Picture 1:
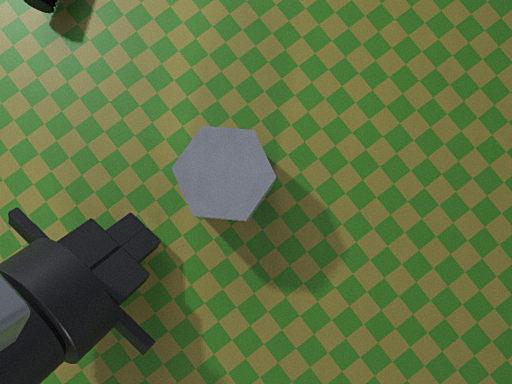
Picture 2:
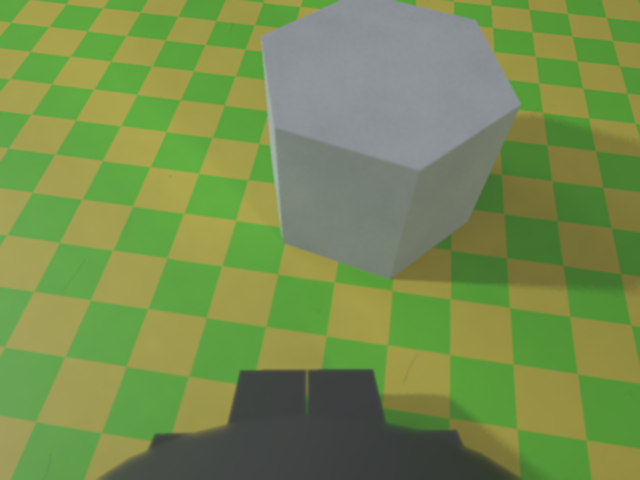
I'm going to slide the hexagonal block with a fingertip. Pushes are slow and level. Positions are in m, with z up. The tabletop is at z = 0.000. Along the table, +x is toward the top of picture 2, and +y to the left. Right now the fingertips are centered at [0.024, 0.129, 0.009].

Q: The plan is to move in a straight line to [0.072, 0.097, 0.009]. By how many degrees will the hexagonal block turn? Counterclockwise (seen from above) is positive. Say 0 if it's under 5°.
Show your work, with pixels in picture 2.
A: The push goes from [306, 384] to [429, 205].
In picture 2, it goes mostly up.
The center of mass is at [374, 137]. Projected to the push's height, it's at [369, 170].
The push's line passes right of the center of mass.
Pushing up, right of the center of mass, turns it counterclockwise.
Answer: 27
